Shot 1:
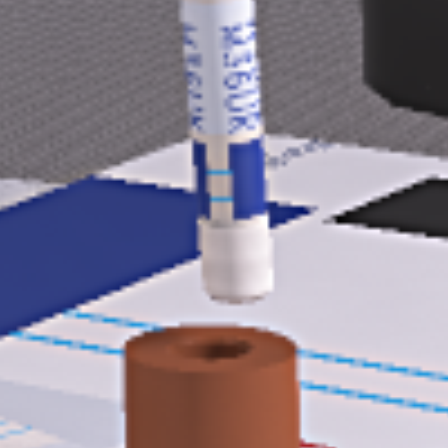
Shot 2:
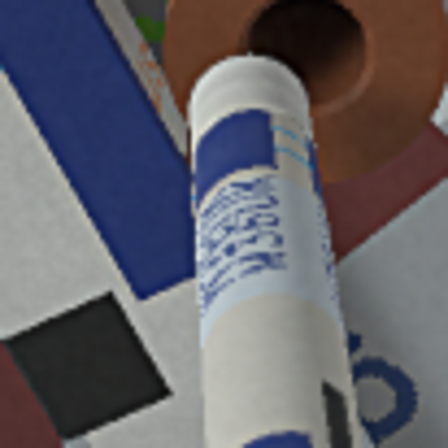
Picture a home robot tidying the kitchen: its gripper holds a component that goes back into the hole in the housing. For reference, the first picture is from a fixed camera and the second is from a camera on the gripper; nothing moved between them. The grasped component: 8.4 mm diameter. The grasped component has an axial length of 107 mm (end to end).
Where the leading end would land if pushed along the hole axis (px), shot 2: (249, 72)
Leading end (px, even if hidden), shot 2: (248, 105)
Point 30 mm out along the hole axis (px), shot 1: (204, 105)

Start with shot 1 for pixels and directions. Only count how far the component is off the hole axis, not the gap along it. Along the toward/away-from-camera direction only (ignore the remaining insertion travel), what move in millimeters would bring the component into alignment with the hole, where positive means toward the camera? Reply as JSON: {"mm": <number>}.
{"mm": 2.5}

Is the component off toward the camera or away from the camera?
away from the camera
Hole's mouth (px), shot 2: (306, 53)
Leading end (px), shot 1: (239, 295)
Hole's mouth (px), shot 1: (210, 347)
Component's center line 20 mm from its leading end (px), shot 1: (226, 136)
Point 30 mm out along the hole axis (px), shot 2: (306, 246)
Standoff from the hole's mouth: 5.8 mm
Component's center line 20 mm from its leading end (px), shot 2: (260, 226)
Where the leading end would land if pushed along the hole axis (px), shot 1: (240, 342)

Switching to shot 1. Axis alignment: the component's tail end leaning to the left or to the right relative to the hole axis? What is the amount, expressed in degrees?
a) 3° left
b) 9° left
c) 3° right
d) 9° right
a

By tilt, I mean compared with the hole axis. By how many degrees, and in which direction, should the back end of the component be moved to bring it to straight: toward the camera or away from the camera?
3°, away from the camera

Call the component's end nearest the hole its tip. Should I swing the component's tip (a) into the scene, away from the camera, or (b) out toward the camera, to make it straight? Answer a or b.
b

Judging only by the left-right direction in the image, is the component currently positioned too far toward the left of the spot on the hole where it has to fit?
No

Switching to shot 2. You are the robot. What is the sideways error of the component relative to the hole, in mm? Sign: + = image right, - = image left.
-4.1 mm
